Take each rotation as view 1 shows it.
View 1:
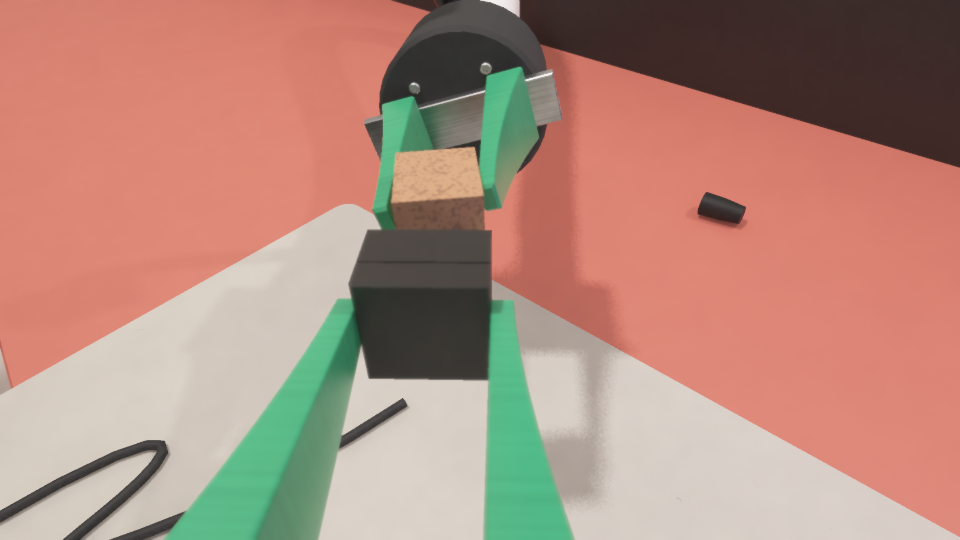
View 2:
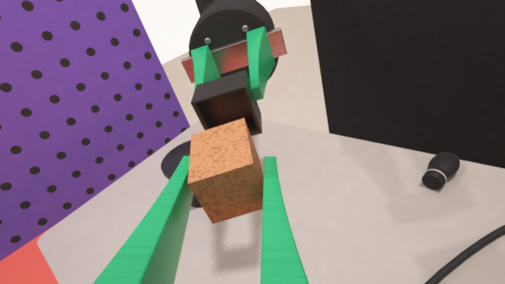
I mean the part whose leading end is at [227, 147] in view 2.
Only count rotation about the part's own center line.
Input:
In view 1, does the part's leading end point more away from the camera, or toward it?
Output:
Toward
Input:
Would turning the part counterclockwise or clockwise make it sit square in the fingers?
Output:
Counterclockwise
